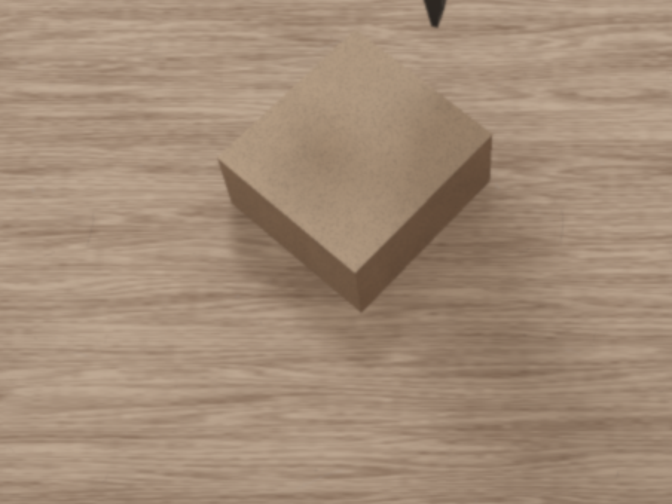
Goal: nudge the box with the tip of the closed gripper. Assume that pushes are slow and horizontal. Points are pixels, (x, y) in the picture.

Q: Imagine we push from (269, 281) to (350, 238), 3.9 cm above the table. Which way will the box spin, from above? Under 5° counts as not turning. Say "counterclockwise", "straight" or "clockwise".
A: counterclockwise
